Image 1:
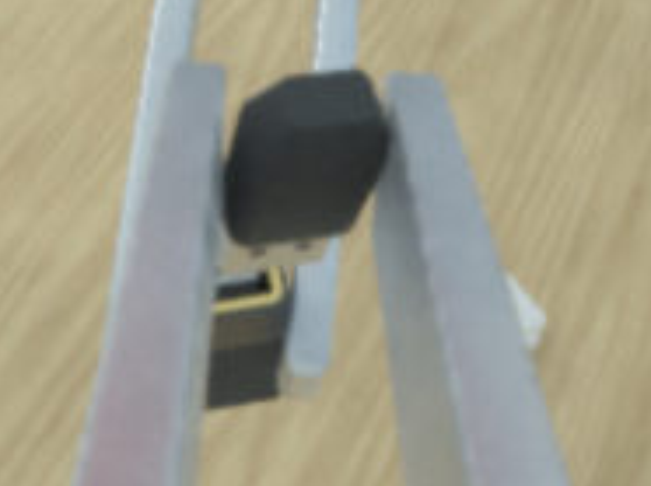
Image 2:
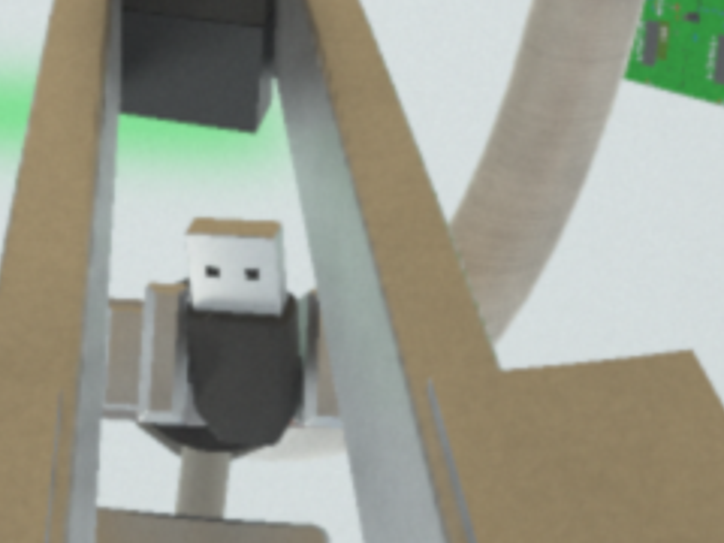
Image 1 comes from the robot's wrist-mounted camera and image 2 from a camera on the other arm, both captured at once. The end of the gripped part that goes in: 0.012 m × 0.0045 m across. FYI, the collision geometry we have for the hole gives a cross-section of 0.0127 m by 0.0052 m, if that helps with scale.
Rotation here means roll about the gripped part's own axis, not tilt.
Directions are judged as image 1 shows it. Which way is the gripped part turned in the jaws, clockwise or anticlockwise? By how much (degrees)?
Anticlockwise, 15°
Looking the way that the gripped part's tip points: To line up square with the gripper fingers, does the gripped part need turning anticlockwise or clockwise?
Clockwise
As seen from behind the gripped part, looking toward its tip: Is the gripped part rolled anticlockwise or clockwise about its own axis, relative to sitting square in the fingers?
Anticlockwise
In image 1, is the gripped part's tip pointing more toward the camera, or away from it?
Away
